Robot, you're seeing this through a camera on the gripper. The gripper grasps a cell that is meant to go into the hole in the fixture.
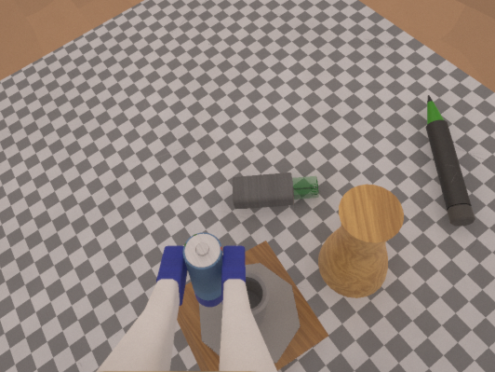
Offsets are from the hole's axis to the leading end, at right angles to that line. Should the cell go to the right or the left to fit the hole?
It should go to the right.

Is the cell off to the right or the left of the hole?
It's off to the left.

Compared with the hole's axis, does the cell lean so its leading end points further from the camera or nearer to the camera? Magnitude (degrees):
0°
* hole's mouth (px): (246, 291)
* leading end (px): (210, 291)
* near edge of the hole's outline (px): (248, 308)
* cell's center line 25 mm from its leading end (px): (206, 273)
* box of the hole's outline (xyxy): [230, 276, 263, 308]
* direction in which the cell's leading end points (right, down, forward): [0.00, 0.57, 0.82]
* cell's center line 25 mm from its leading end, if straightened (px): (207, 273)
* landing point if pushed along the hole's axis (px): (210, 292)
